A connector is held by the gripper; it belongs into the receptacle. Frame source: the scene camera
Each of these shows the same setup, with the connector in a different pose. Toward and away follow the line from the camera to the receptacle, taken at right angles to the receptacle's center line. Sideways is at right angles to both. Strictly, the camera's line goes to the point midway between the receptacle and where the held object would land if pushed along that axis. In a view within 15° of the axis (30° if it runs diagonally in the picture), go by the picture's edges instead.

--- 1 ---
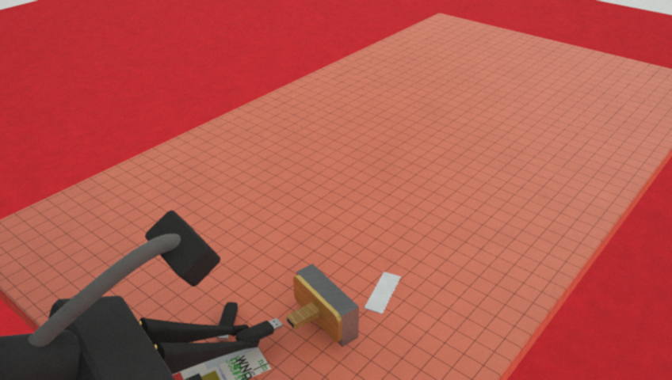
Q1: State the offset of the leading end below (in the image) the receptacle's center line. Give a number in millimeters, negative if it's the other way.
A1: -5.4
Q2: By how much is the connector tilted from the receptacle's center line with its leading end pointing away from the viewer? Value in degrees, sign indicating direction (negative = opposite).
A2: 9
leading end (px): (279, 322)
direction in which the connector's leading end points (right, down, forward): [0.76, -0.22, 0.61]
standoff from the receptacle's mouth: 3.9 mm

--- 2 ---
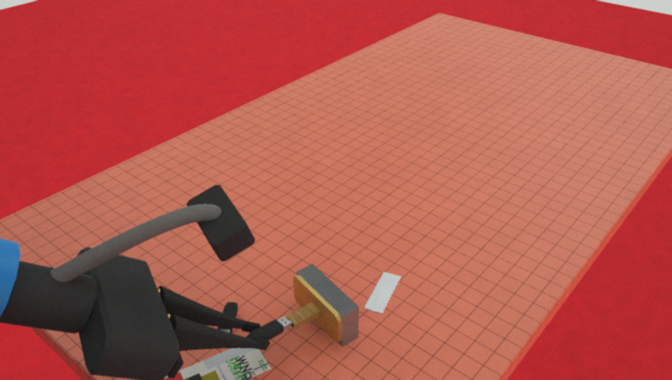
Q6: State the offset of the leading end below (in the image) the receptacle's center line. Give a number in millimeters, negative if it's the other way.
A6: -3.1
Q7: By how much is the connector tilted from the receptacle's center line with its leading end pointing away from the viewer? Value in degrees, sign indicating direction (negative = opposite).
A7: 13
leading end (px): (287, 320)
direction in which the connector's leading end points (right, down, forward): [0.69, -0.27, 0.67]
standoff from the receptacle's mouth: 1.3 mm
